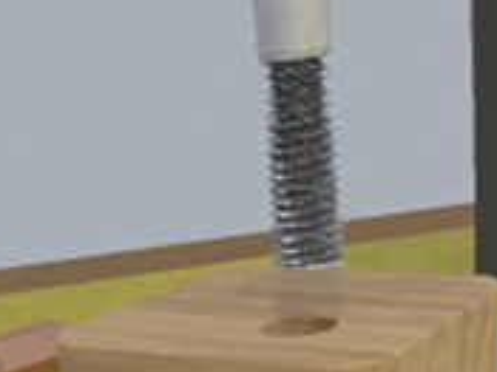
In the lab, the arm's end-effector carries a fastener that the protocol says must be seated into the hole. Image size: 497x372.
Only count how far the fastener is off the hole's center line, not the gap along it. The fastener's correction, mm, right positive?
-3.2 mm

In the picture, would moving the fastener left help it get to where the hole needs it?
Yes
